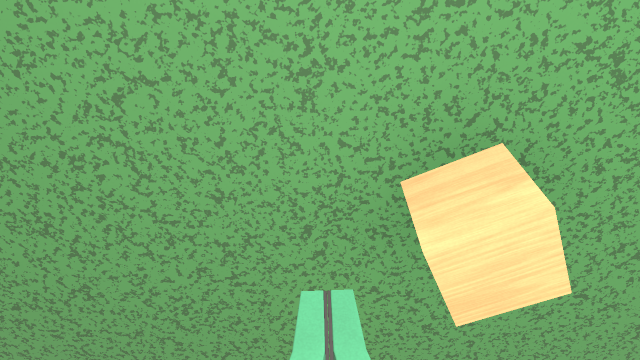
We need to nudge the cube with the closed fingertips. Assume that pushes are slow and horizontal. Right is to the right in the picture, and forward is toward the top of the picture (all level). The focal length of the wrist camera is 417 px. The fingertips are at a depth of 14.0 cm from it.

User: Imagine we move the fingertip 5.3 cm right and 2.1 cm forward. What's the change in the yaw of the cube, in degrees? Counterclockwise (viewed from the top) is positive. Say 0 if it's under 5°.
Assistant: -28

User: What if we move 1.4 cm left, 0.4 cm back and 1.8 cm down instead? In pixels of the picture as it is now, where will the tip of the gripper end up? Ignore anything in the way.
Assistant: (287, 269)

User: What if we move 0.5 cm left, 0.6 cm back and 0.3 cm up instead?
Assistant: (311, 320)

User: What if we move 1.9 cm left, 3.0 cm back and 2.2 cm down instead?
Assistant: (280, 307)
